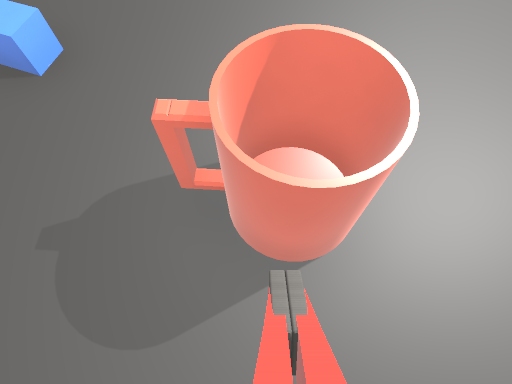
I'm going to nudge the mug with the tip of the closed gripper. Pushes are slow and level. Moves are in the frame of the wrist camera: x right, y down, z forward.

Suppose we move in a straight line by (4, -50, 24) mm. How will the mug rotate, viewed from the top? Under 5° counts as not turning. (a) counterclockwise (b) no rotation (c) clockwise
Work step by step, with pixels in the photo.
The push goes from (284, 288) to (287, 165).
In the photo, it goes mostly up.
The center of mass is at (287, 166). Projected to the push's height, it's at (292, 132).
The push's line passes through the center of mass.
Pushing up, through the center of mass, slides it with almost no turn.
Answer: b

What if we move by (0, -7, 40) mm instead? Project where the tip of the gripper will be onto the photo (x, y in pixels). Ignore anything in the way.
(277, 252)

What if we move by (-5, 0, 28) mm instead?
(268, 272)
